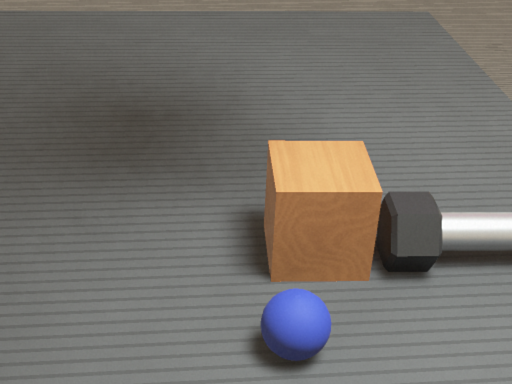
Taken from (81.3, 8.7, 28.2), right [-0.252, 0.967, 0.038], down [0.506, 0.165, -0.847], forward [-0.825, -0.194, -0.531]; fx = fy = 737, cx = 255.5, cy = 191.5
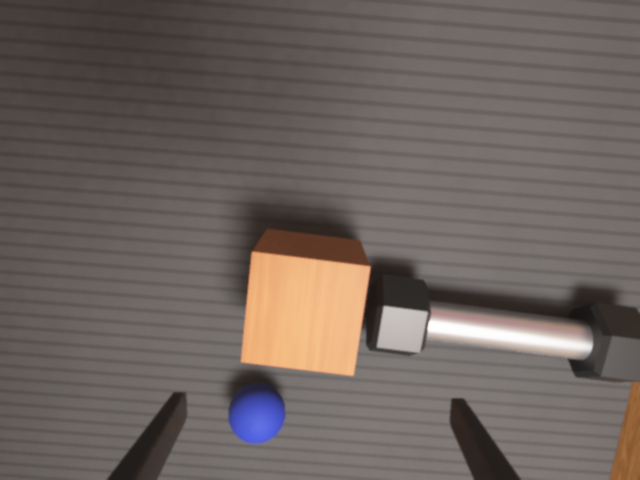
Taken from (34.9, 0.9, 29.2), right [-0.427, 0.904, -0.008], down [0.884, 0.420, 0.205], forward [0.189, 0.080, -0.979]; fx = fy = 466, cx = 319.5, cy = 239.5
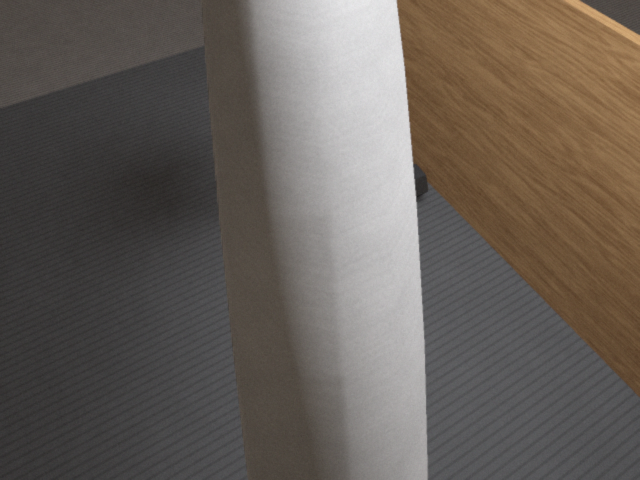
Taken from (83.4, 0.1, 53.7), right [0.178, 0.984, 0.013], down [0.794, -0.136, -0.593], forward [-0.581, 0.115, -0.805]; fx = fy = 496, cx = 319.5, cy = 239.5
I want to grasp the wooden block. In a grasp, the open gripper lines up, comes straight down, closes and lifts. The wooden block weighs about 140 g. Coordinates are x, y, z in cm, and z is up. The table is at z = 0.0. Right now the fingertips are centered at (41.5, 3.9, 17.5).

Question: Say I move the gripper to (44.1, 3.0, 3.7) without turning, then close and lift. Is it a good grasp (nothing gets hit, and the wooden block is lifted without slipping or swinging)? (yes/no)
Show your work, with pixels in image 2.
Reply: Open fingertips: (223, 304) and (350, 307)
Their height above the table: 3.7 cm
Way in: a finger hits the wooden block at (353, 331).
Answer: no
